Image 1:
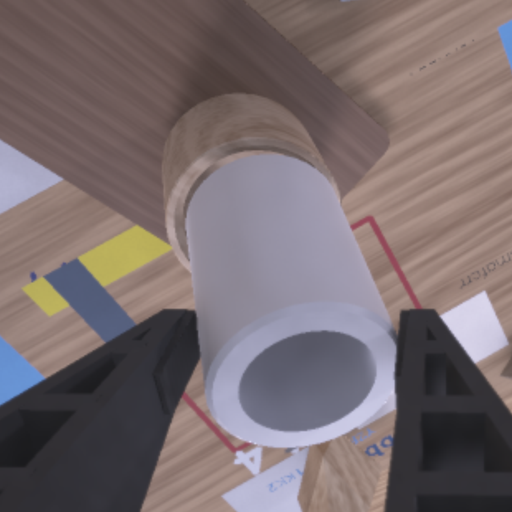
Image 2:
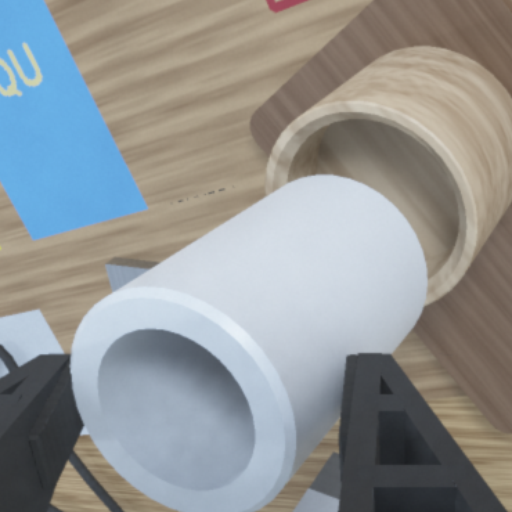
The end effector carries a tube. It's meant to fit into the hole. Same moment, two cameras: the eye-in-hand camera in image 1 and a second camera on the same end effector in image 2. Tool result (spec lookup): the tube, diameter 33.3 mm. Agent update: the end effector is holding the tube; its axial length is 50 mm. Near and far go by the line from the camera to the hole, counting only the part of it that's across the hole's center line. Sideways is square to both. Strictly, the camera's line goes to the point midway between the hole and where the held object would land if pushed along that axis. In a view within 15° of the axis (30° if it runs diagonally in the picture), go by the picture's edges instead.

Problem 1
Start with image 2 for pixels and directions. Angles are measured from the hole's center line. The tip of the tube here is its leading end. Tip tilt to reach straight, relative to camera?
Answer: 6° toward the camera.

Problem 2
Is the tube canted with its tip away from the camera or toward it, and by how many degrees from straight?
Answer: Tip away from the camera, 6°

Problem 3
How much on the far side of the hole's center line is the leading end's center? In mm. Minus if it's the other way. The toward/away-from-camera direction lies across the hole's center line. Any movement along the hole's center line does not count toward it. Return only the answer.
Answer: 5

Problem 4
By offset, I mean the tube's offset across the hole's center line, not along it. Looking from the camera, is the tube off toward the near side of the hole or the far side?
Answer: Far side
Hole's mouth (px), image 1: (257, 220)
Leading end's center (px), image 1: (265, 222)
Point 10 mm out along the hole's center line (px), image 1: (263, 240)
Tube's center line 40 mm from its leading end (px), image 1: (298, 344)
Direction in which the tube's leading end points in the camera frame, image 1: [-0.30, -0.58, 0.75]
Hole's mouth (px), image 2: (365, 213)
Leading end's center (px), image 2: (335, 268)
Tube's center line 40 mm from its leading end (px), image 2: (214, 376)
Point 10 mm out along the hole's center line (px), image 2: (342, 237)
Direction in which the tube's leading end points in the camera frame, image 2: [0.38, -0.39, 0.84]
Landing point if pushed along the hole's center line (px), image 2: (362, 238)
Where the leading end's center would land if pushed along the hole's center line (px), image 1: (258, 200)
